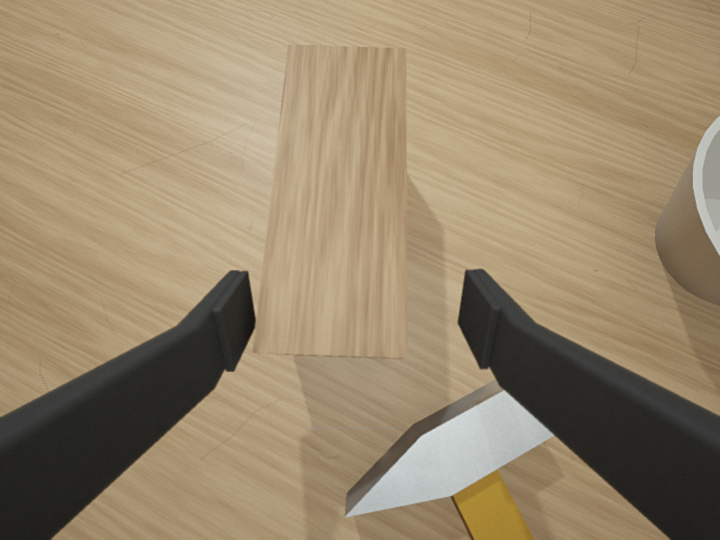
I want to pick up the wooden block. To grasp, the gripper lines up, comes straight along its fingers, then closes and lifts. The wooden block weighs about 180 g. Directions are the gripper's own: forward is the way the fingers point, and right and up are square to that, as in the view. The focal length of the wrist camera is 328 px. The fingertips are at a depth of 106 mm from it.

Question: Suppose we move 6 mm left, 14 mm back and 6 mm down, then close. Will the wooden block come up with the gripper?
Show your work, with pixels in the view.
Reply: Open fingertips: (222, 339) and (452, 338)
Their height above the table: 60 mm
Way in: clear.
The fingers overlap it by 4 mm from their tips.
Width at the pads: 43 mm
Once gripped, the pads press on it head-on.
Weight: about 180 g
Center of mass: (343, 217)
The pads can hold that.
Answer: Yes

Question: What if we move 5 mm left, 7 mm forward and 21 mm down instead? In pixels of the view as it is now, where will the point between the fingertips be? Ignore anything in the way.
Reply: (344, 339)

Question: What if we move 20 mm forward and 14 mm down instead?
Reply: (357, 303)

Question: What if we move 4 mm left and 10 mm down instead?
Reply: (345, 323)

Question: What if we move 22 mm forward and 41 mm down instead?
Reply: (357, 354)

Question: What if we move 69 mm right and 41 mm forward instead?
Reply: (513, 249)

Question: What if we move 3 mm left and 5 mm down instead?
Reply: (349, 310)

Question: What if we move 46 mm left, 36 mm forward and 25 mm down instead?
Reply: (255, 307)
